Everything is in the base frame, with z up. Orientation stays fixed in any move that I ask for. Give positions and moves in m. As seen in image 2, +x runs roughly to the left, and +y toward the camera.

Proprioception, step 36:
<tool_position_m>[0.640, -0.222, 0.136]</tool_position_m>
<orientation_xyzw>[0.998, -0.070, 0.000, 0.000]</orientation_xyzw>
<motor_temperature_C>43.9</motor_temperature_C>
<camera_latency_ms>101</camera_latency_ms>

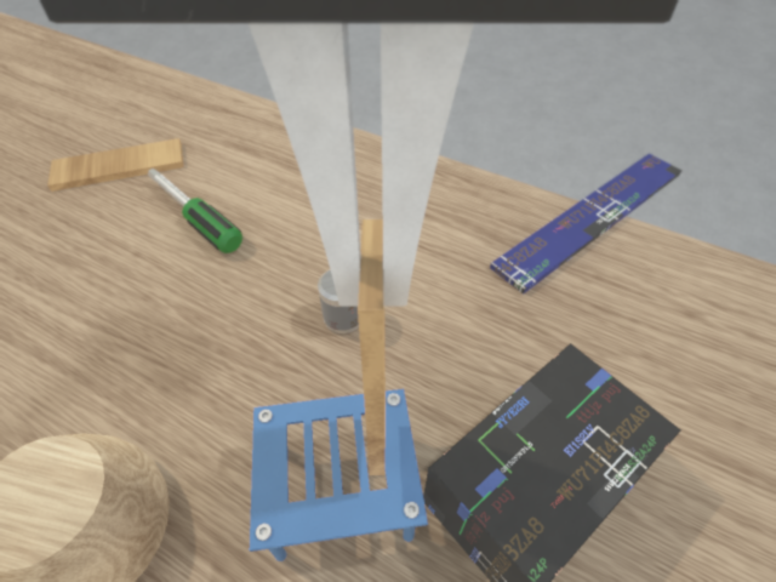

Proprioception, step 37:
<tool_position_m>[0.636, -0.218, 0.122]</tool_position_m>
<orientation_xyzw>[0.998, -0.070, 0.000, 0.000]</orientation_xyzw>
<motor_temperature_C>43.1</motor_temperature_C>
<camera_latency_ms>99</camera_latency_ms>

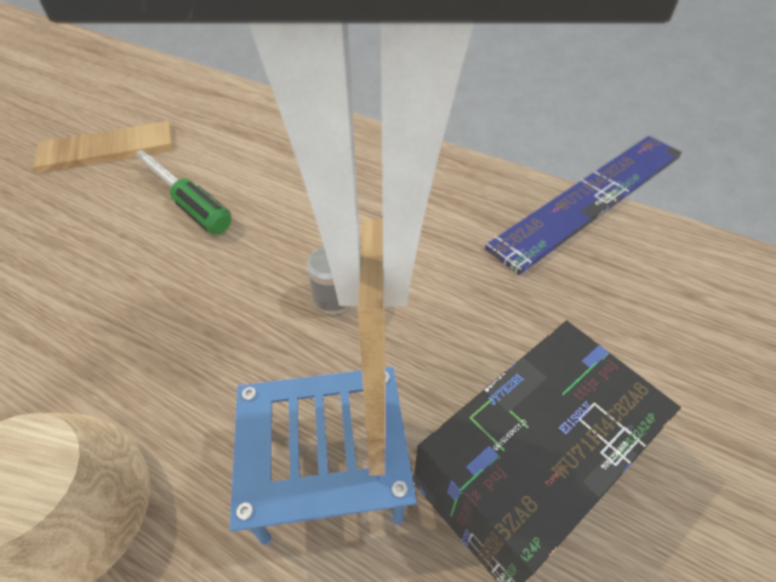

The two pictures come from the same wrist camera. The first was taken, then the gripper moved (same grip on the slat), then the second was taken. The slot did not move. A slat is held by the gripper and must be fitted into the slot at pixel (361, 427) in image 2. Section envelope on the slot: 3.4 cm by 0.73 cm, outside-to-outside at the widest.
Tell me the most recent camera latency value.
99 ms

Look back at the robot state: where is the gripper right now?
[0.636, -0.218, 0.122]

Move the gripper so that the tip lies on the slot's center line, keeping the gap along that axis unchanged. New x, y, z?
[0.642, -0.224, 0.122]

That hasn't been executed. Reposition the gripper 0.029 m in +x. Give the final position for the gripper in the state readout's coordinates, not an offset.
[0.665, -0.218, 0.122]

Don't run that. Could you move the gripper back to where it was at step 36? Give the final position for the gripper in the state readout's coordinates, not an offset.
[0.640, -0.222, 0.136]
